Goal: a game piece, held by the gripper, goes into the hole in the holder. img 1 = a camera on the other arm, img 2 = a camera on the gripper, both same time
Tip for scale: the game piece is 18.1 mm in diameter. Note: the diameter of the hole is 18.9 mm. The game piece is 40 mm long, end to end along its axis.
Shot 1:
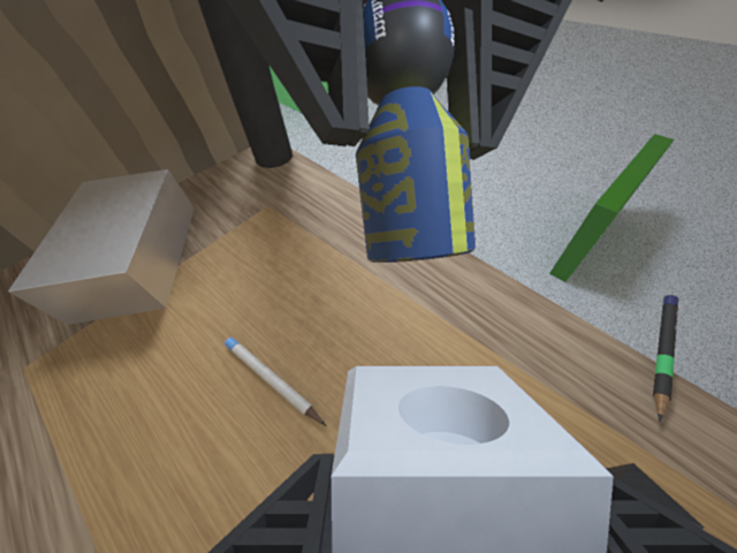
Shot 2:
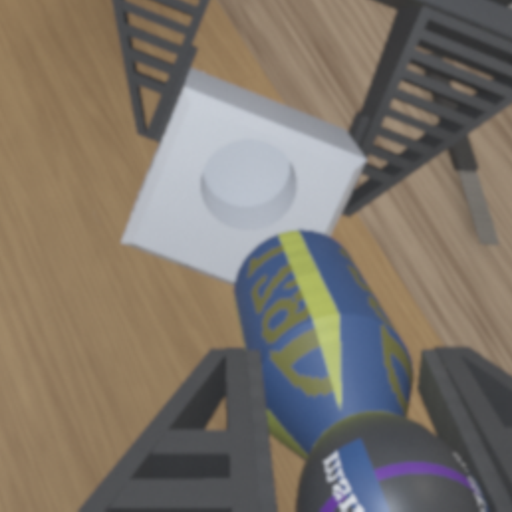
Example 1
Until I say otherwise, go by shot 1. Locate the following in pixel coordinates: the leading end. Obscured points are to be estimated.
[420, 255]
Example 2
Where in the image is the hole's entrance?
[451, 410]
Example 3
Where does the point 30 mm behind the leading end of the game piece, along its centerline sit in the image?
[402, 68]
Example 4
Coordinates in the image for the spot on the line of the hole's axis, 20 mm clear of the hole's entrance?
[454, 299]
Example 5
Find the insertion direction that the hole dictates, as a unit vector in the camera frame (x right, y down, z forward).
[0.00, 0.99, 0.10]
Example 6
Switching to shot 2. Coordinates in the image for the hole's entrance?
[248, 185]
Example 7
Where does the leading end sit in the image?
[295, 285]
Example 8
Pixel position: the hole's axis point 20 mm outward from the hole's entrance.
[255, 240]
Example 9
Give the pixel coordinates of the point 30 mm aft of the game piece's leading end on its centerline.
[380, 500]
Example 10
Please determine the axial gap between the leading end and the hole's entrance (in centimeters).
2.75 cm
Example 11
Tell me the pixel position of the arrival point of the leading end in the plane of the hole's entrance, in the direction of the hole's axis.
[275, 198]
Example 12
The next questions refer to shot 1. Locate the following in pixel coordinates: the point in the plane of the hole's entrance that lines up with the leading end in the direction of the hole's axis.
[417, 408]
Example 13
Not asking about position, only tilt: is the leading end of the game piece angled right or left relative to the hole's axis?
Right
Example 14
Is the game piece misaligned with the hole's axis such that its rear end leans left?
Yes
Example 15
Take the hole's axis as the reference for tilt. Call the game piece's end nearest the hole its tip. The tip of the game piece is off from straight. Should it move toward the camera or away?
toward
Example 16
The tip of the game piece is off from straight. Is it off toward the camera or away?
away
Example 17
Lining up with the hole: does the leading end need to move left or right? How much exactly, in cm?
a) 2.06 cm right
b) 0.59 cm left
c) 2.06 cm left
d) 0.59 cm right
d
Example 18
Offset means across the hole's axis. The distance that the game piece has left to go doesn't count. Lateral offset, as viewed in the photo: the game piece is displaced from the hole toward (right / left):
Left
